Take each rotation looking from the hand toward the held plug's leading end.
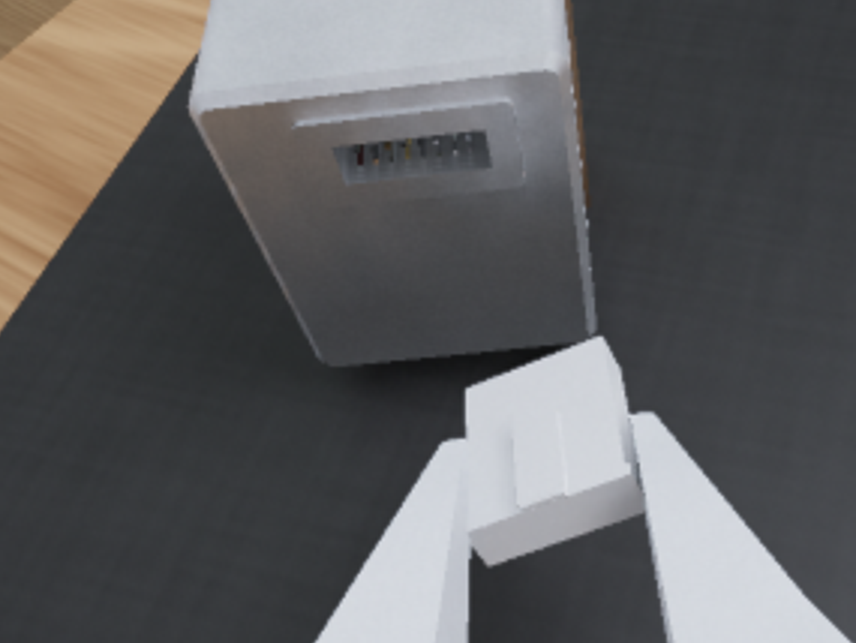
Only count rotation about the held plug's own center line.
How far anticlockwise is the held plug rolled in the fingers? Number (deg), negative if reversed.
+16
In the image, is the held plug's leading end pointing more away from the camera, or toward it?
away
